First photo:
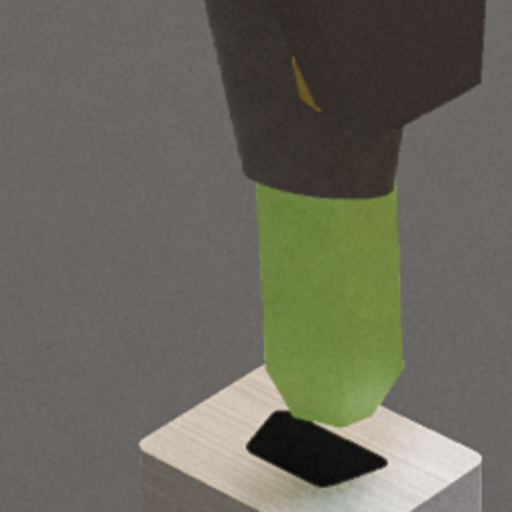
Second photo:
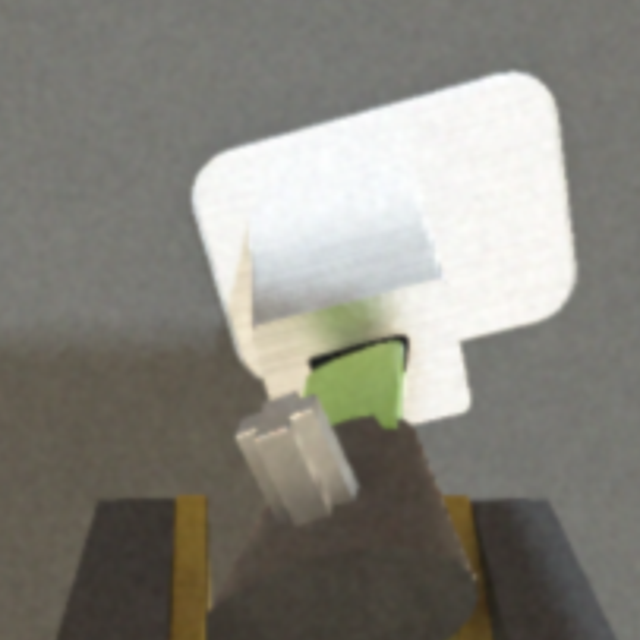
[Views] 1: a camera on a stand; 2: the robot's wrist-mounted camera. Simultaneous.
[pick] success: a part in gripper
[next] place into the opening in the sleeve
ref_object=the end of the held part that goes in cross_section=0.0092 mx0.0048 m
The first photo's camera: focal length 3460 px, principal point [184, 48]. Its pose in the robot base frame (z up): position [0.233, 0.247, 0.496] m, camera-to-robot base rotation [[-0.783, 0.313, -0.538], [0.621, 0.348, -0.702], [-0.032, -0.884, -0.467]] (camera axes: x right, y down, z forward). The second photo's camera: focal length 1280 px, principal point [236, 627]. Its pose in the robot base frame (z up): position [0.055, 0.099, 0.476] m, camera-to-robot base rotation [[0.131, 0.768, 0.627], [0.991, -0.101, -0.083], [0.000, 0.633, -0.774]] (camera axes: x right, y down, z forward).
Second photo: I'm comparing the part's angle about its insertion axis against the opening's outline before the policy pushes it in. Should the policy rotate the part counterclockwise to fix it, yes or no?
No.
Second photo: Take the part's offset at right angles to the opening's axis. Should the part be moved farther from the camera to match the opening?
Yes
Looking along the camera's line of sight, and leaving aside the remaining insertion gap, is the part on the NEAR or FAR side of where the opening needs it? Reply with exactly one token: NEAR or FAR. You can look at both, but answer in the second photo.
NEAR
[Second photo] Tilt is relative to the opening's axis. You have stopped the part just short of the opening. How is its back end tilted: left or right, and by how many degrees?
Left, 7°
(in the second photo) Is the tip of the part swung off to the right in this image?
Yes.
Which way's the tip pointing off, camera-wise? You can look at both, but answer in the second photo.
Away from the camera.
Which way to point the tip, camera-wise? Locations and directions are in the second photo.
Toward the camera.
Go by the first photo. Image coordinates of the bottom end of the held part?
[327, 413]
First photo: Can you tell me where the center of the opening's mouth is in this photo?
[309, 451]
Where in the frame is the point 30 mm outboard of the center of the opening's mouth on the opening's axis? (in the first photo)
[301, 45]
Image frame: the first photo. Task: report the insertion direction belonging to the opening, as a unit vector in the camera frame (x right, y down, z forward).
[0.03, 0.88, 0.47]
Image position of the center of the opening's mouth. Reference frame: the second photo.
[362, 369]
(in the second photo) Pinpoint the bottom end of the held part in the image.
[363, 365]
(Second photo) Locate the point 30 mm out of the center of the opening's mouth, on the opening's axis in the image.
[392, 557]
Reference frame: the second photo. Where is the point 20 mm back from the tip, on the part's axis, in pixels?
[350, 471]
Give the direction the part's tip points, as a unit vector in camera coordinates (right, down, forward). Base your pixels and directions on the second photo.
[0.13, -0.58, 0.80]
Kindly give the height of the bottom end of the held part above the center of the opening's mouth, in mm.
2.2
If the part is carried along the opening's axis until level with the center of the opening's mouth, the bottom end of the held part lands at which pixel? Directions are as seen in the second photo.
[361, 354]
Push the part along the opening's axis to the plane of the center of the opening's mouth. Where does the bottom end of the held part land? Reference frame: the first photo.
[328, 442]
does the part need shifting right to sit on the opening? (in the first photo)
no
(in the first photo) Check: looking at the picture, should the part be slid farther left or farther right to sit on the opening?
Farther left
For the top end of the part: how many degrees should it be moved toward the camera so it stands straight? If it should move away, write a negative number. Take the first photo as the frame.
+8°
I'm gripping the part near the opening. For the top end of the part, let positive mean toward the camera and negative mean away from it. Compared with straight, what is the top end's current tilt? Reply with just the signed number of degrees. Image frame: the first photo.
-8
